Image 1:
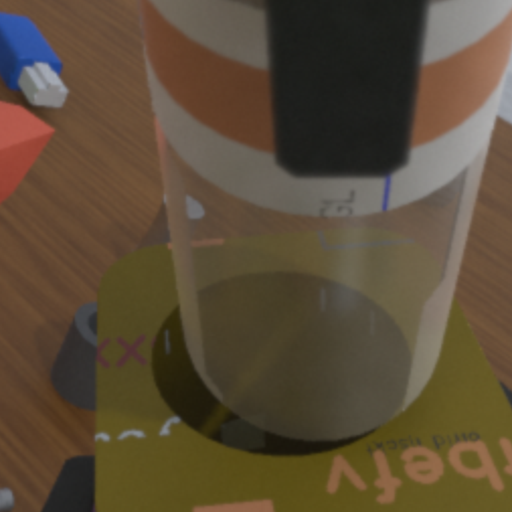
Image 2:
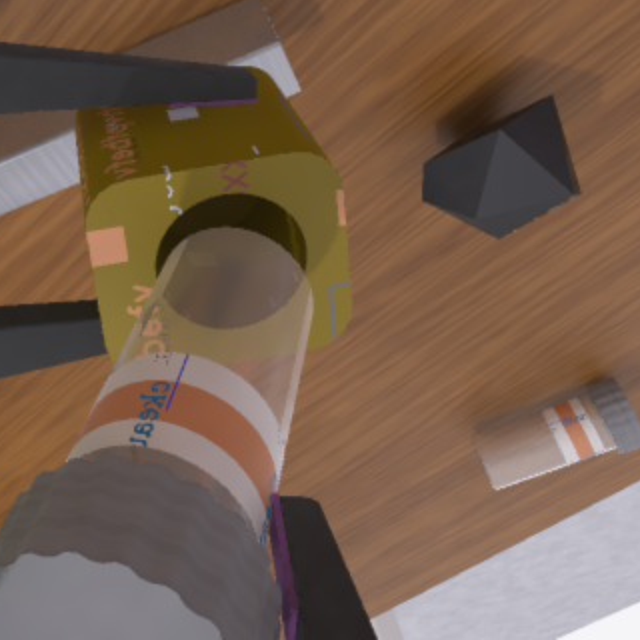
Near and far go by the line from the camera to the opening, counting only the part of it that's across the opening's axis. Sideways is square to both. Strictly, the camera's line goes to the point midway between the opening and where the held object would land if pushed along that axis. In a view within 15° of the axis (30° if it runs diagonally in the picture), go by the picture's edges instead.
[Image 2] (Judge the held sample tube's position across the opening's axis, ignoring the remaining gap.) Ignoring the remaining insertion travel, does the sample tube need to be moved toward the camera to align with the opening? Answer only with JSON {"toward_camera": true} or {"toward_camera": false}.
{"toward_camera": true}
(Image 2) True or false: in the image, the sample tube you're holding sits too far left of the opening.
True
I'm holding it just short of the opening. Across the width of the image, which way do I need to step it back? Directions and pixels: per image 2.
To the right.
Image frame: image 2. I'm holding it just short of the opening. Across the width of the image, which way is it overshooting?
To the left.
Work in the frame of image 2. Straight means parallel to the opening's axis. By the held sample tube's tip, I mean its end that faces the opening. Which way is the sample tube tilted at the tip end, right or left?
Right
